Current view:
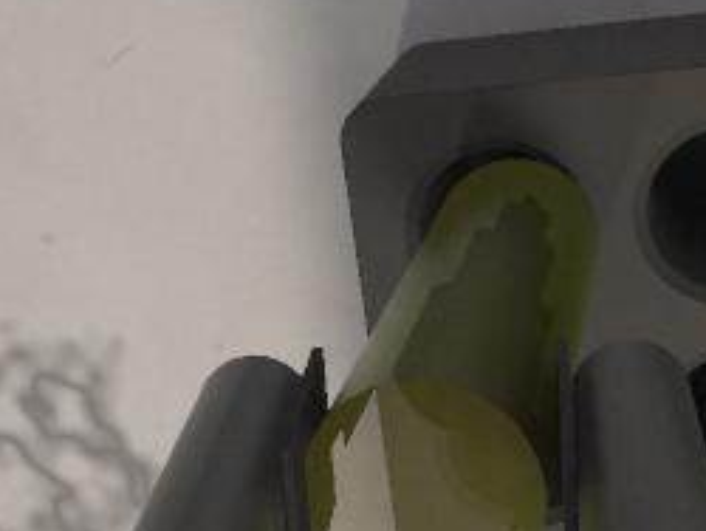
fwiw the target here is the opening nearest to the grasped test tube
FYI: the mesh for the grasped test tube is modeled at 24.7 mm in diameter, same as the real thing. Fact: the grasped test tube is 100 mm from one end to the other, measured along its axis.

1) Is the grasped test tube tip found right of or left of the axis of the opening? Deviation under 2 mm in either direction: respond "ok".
Right
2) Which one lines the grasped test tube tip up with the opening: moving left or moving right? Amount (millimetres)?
Left, 3.2 mm
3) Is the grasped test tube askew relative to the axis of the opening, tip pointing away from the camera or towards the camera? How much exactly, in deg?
Away, 1°
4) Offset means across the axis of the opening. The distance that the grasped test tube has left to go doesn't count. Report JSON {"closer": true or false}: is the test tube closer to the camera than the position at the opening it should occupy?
{"closer": true}
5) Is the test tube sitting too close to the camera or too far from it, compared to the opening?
Too close
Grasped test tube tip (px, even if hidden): x=518, y=238
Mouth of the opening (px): x=498, y=232
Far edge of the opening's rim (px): x=469, y=305
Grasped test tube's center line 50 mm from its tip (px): x=480, y=340
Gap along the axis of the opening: 4.0 mm
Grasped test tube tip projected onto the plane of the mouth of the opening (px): x=521, y=230
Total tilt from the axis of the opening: 1°
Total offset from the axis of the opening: 3.6 mm
